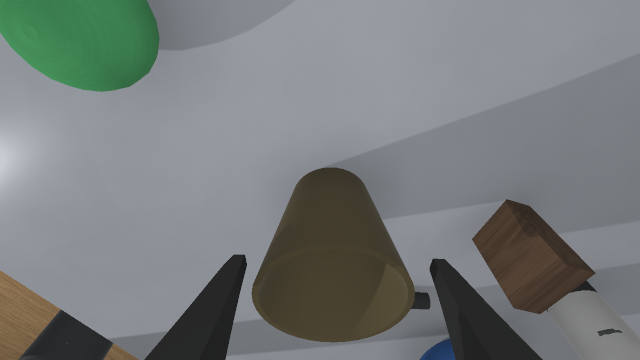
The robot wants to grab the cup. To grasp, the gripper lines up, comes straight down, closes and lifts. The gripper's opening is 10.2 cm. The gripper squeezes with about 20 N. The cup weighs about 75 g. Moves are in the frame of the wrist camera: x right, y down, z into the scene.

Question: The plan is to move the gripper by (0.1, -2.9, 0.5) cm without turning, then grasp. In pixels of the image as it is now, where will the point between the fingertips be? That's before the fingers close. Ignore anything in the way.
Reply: (339, 207)

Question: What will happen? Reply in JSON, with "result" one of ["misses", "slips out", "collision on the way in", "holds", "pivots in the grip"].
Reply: {"result": "slips out"}

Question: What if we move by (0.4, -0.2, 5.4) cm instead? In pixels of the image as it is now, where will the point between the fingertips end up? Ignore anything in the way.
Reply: (338, 237)

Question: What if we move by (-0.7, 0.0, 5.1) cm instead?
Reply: (324, 240)

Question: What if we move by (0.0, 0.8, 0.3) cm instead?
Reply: (337, 273)
